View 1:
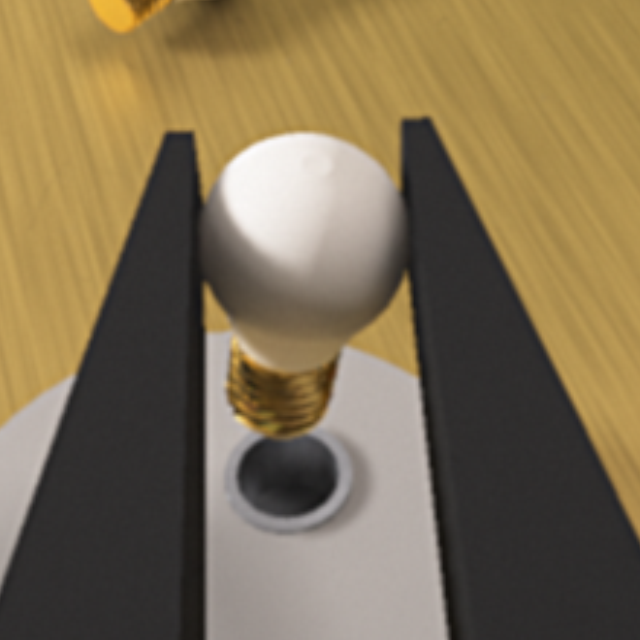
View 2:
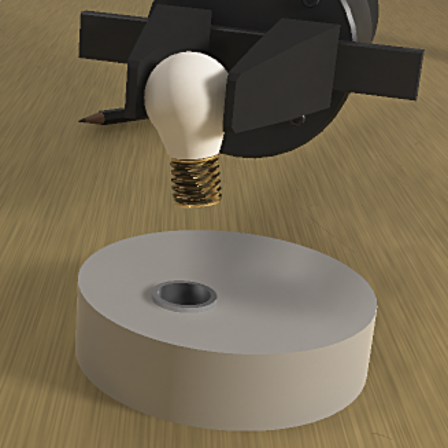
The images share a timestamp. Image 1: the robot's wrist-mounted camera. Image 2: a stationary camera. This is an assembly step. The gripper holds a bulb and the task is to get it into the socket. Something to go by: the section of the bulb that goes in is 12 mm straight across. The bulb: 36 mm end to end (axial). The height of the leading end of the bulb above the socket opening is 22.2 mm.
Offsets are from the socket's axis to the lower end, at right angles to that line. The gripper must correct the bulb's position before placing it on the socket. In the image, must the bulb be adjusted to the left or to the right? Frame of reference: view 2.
To the left

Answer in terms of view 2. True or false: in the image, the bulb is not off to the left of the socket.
True

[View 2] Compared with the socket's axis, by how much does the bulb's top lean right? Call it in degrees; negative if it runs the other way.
-9

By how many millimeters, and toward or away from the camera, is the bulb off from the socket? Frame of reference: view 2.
4.7 mm away from the camera.

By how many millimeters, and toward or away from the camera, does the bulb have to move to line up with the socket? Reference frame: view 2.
4.7 mm toward the camera.

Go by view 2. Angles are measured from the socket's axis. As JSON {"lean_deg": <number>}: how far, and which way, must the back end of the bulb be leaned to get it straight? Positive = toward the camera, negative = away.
{"lean_deg": 2}

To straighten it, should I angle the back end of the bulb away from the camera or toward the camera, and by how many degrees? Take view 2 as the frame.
Toward the camera, 2 degrees
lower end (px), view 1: (277, 397)
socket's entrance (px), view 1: (287, 473)
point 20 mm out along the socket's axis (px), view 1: (279, 374)
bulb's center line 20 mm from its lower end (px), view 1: (298, 276)
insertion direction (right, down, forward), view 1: [0.04, 0.70, 0.71]
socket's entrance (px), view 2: (184, 293)
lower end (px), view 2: (197, 201)
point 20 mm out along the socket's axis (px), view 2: (190, 216)
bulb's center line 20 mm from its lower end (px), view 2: (191, 119)
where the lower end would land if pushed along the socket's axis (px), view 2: (190, 286)
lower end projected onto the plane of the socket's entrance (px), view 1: (287, 507)
